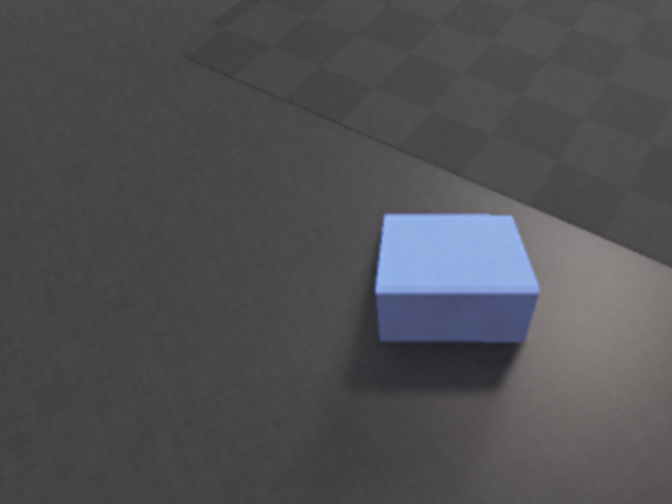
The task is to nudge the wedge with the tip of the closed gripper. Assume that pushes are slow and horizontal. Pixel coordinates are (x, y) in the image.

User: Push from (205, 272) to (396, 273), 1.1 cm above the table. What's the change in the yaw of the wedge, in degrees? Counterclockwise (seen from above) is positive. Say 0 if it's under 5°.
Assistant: 0

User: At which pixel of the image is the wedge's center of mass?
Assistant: (452, 276)

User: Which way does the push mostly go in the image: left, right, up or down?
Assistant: right
